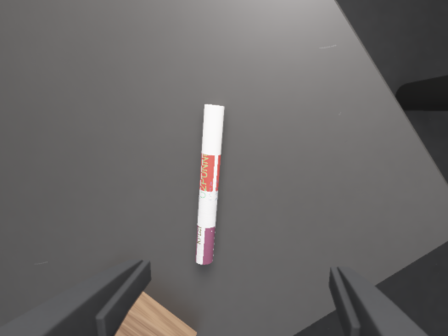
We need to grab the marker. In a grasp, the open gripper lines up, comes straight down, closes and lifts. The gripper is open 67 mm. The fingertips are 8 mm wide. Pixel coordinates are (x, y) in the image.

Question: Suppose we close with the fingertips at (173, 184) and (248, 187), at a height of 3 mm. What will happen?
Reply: It's held firmly, and lifts cleanly.
